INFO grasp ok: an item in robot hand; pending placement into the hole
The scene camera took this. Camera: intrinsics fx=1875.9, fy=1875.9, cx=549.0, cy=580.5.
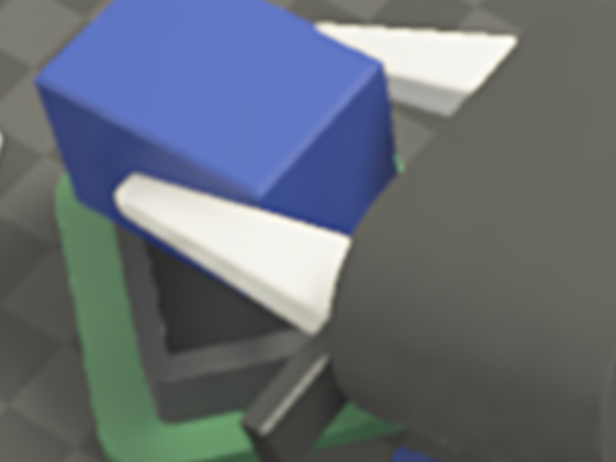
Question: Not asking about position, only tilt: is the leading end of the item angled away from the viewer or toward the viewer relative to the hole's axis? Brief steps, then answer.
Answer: If it were straight, the item would be seen about 39° from end-on
It's seen about 41° from end-on
Its rear end leans 41 - 39 = 2° away from the viewer, so its leading end points toward the viewer
Answer: toward
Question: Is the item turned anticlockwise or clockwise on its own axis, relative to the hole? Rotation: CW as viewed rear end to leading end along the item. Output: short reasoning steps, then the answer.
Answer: Across its leading end, its midline runs from (183, 257) to (294, 137)
Matched to the hole, that would run from (149, 215) to (329, 177)
So it's rolled about 42° anticlockwise
Answer: anticlockwise
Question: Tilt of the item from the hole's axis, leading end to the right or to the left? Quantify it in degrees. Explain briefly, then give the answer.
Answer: Leading end at (239, 196)
30 mm back along its center line: (214, 91)
If it were straight, that would be at (220, 95)
The difference has a component of 4.6 px to the left
At about 5.38 px/mm, that's 4.6 / 5.38 = 0.9 mm
Its rear end leans asin(0.9 / 30) = 2° that way, so its leading end points to the right
Answer: right, 2°
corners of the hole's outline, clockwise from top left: (122, 136), (323, 98), (381, 312), (167, 356)
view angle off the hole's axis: 38°
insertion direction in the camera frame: [-0.02, 0.45, 0.89]
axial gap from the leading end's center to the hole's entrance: 9.5 mm
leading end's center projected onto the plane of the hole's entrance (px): (245, 225)
